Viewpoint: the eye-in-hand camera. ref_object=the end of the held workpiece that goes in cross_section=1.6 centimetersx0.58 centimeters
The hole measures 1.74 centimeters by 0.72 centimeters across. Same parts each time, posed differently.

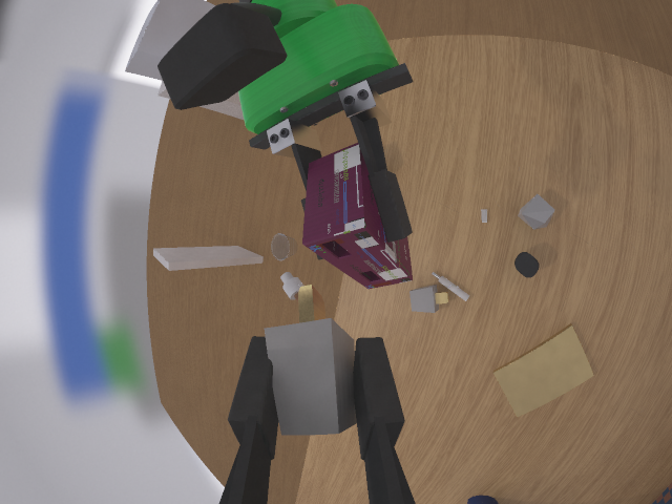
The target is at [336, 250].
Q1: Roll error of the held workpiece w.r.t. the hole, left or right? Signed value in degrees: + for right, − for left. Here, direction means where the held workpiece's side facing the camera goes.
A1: 16
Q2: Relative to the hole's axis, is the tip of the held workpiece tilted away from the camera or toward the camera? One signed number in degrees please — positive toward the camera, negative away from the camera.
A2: -5
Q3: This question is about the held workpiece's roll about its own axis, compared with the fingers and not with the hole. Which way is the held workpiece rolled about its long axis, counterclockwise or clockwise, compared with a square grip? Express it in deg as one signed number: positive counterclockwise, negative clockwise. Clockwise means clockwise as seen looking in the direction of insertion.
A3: 18
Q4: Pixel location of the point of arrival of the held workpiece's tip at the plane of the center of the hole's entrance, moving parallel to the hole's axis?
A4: [313, 237]
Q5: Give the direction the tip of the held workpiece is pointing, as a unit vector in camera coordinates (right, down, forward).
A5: [-0.10, -0.85, 0.52]

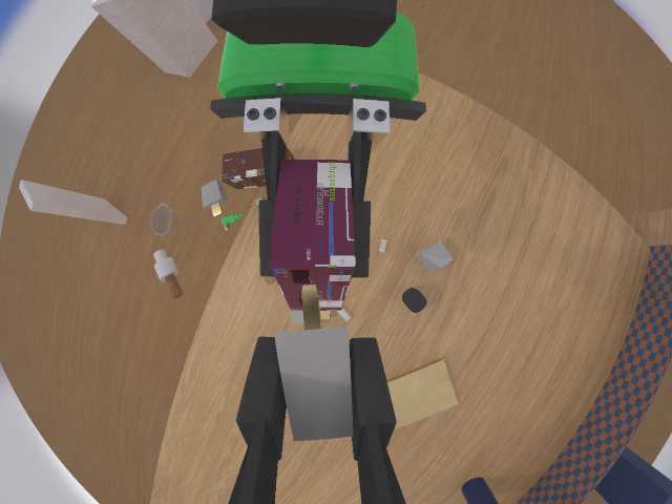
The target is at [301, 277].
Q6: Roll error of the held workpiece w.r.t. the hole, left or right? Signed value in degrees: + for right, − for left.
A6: -2
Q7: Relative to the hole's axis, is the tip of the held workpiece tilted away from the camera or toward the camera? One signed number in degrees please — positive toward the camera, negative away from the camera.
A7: 0
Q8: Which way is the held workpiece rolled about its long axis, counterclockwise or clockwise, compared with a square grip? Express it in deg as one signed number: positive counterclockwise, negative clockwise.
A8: 2
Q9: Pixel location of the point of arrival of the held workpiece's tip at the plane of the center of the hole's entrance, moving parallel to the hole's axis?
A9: [310, 274]
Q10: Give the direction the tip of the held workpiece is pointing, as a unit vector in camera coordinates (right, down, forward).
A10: [-0.11, -0.91, 0.41]
